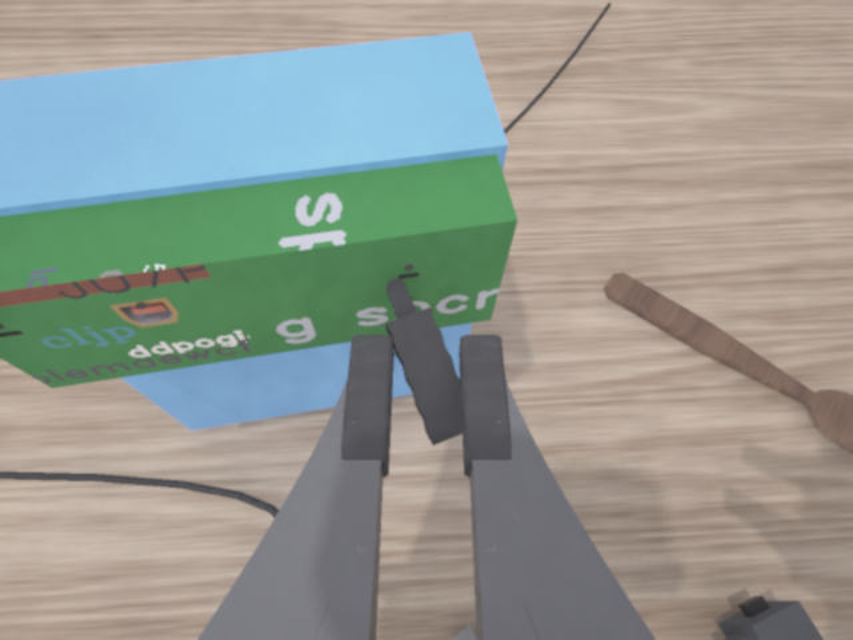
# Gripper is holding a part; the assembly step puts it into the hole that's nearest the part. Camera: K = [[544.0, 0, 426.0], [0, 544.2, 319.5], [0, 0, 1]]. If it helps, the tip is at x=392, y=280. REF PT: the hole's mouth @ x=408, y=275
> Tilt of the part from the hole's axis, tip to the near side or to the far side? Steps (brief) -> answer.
If it were straight, the part would be seen about 59° from end-on
It's seen about 73° from end-on
Its back end leans 73 - 59 = 14° to the far side, so its tip points to the near side
So: near side
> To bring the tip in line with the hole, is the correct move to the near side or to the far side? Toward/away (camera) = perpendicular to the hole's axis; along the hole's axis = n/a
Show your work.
Tip at x=392, y=280, hole at x=408, y=275
Gap along the axis ≈ 1.4 mm
Pushed straight in, it lands at x=391, y=274
Its miss has a component of 4.1 px to the near side
Scale that way ≈ 2.4 px/mm
Offset = 4.1 / 2.4 = 1.7 mm
So: far side
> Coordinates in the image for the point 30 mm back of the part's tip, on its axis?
x=444, y=410
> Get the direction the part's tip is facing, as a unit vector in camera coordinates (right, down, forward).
[-0.37, -0.91, 0.21]
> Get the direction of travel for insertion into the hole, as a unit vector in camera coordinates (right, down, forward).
[-0.18, -0.88, 0.45]
